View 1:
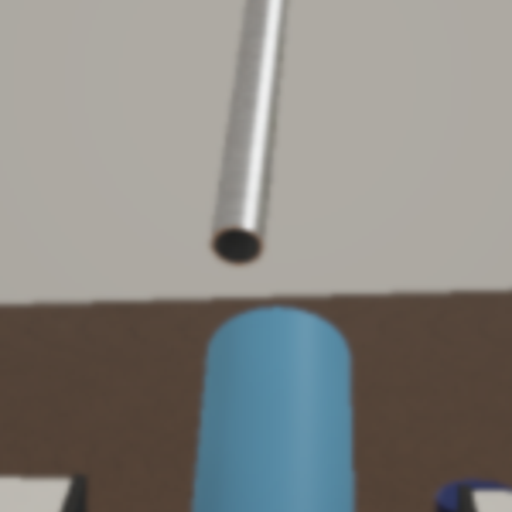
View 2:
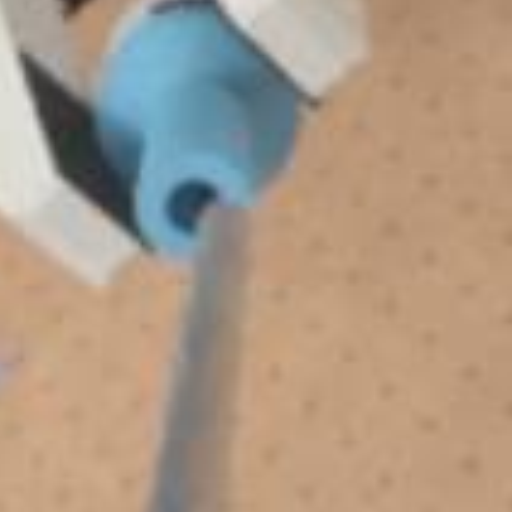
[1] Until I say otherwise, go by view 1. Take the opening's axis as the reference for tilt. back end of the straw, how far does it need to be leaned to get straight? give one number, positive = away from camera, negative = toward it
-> +2°
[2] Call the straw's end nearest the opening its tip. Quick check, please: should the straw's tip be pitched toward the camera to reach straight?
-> Yes
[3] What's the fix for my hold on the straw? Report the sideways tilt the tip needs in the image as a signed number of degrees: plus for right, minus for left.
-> 2°
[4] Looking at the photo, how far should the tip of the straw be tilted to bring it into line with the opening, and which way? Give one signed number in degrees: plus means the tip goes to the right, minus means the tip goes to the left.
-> 2°
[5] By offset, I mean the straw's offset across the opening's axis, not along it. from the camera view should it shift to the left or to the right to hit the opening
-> to the right
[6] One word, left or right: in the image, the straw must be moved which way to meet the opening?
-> right
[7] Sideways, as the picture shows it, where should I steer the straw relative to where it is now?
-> Further right
